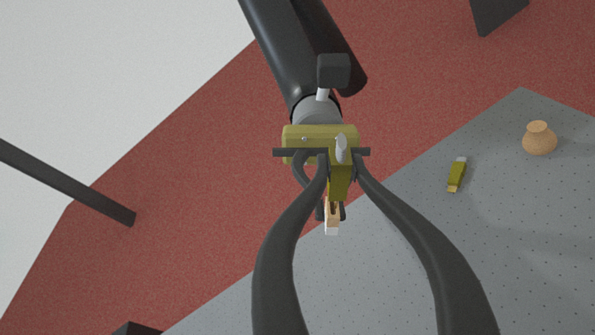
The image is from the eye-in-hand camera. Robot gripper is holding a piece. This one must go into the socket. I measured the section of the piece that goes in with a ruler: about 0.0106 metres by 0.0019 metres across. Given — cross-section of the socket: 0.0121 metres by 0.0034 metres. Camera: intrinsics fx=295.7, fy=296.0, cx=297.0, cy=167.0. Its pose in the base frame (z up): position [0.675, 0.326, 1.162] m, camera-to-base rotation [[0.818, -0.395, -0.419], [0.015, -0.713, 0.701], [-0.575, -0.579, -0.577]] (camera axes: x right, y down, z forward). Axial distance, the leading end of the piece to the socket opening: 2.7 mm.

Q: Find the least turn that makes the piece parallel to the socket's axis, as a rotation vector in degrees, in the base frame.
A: [0, 1, 0]
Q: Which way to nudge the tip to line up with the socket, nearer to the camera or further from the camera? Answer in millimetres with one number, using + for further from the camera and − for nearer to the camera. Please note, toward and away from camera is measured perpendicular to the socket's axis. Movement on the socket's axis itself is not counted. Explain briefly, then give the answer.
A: Tip at (335, 201), socket at (332, 206)
Gap along the axis ≈ 2.7 mm
Pushed straight in, it lands at (334, 204)
Its miss has a component of 2.7 px further from the camera
Scale that way ≈ 1.31 px/mm
Offset = 2.7 / 1.31 = 2.1 mm
=> -2.1
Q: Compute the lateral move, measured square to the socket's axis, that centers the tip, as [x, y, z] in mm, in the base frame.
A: [-1.2, -1.8, 0.7]
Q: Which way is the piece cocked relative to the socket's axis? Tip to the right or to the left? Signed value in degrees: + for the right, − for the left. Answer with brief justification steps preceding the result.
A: Tip at (335, 201)
50 mm back along its center line: (341, 147)
If it were straight, that would be at (343, 146)
The difference has a component of 1.7 px to the left
At about 1.99 px/mm, that's 1.7 / 1.99 = 0.9 mm
Its rear end leans asin(0.9 / 50) = 1° that way, so its tip points to the right
=> 1
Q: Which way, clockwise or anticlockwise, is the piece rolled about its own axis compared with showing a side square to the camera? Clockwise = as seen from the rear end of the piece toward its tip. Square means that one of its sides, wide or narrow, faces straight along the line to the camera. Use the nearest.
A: Anticlockwise
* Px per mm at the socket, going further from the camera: 1.3
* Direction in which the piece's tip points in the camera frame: [0.04, 0.64, 0.77]
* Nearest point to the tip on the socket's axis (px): (333, 204)
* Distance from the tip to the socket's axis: 2.3 mm
